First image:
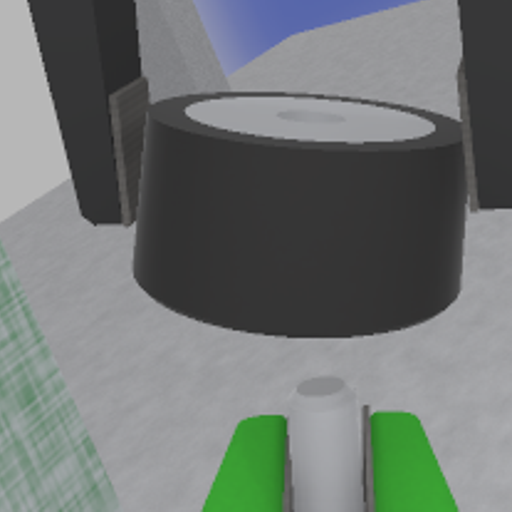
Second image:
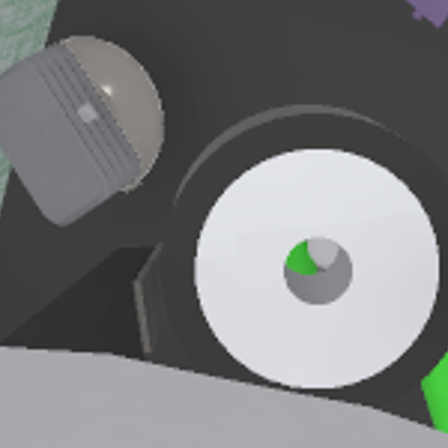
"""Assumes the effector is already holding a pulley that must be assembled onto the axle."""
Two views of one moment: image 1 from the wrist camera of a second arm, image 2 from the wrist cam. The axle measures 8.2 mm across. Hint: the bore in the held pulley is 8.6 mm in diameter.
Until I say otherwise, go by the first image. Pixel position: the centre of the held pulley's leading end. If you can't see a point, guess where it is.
(298, 275)

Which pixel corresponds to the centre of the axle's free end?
(320, 386)

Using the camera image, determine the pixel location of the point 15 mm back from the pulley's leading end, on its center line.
(308, 150)

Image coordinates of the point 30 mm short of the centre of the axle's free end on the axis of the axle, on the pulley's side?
(302, 125)

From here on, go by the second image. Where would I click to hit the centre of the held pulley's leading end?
(308, 244)

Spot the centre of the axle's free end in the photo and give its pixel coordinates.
(333, 245)

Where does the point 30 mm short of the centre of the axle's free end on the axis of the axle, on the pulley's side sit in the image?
(316, 288)

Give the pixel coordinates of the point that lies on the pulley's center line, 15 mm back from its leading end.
(315, 265)

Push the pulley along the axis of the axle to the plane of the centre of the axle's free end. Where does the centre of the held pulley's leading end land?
(315, 230)

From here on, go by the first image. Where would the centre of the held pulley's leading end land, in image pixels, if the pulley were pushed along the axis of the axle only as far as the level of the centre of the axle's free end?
(305, 378)

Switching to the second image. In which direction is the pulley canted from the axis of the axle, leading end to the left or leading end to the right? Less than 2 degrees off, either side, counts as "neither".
Left

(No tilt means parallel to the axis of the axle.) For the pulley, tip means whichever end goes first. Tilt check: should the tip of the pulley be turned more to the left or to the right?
right

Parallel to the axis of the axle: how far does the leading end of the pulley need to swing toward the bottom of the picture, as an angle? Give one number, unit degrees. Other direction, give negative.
-0.2

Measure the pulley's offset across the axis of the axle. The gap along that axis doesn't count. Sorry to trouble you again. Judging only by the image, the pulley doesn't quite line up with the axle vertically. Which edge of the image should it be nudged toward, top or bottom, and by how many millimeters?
Bottom, 2.3 mm
